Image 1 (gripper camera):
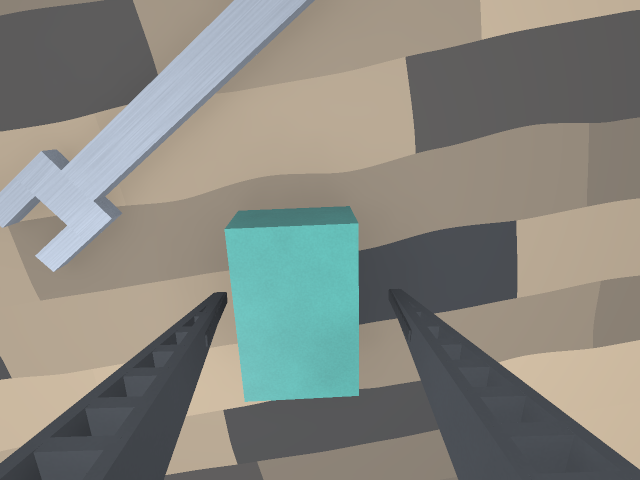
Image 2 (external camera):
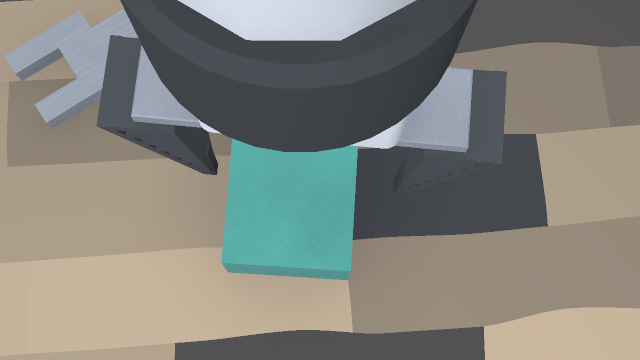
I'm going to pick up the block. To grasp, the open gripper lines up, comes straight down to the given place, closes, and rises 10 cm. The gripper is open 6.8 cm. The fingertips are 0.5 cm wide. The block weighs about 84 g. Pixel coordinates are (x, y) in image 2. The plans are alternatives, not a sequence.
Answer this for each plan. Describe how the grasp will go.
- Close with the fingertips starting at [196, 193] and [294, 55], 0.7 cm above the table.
It slips out as the fingers close.
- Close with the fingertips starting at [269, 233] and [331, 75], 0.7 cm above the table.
A finger hits the block on the way in.
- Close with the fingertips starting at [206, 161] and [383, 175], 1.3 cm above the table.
It's held firmly, and lifts cleanly.
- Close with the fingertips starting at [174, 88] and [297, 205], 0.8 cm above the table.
A finger hits the block on the way in.
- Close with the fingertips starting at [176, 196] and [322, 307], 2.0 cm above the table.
It slips out as the fingers close.
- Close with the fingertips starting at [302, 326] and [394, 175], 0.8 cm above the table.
It slips out as the fingers close.
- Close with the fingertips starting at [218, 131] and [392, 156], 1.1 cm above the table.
It's held firmly, and lifts cleanly.
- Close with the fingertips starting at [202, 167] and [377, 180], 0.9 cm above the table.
It's held firmly, and lifts cleanly.
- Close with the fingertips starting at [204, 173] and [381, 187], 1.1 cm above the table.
It's held firmly, and lifts cleanly.
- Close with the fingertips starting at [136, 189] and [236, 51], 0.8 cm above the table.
The fingers miss it, and close on air.
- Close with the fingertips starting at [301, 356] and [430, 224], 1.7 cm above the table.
The fingers miss it, and close on air.
